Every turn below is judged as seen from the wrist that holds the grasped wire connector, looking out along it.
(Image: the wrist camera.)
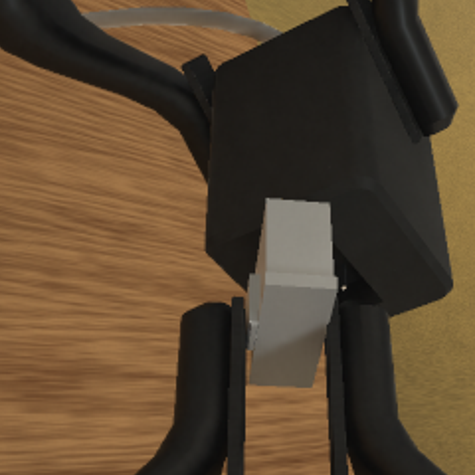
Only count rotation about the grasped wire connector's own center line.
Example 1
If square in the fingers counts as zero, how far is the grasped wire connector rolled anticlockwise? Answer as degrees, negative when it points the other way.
-7

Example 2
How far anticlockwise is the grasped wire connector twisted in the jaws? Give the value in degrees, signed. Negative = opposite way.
-7
